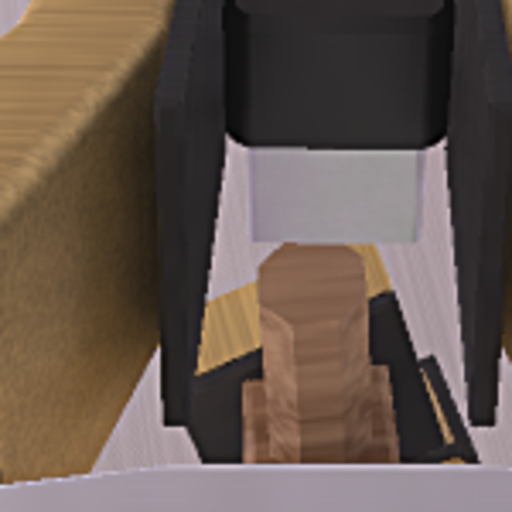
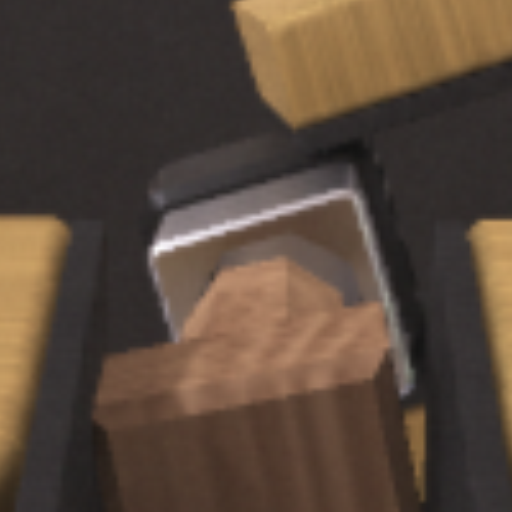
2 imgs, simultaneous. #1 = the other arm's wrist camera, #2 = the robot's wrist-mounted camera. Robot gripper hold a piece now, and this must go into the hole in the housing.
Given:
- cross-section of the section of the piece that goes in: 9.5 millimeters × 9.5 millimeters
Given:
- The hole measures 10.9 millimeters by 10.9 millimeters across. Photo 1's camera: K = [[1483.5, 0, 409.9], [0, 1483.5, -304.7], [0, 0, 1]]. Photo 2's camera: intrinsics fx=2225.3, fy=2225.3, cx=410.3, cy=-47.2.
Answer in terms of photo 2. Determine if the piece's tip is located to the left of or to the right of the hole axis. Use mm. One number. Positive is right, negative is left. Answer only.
-0.6
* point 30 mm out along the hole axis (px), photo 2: [272, 464]
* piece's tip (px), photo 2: [268, 340]
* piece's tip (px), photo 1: [311, 279]
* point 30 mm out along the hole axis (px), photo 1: [329, 417]
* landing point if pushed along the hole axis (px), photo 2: [272, 294]
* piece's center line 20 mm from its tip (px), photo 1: [320, 430]
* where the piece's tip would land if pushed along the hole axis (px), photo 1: [313, 180]

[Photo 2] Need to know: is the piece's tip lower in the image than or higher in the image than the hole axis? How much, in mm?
higher, 1.8 mm
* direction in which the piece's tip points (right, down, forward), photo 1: [-0.01, -0.89, -0.46]
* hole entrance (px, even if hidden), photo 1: [335, 180]
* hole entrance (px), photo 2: [281, 321]
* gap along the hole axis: 11.7 mm

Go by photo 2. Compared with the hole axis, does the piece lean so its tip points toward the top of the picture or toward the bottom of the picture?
up

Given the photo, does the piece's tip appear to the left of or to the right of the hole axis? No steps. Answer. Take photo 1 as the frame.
left

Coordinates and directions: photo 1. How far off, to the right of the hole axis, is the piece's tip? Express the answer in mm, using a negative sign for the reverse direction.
-1.9
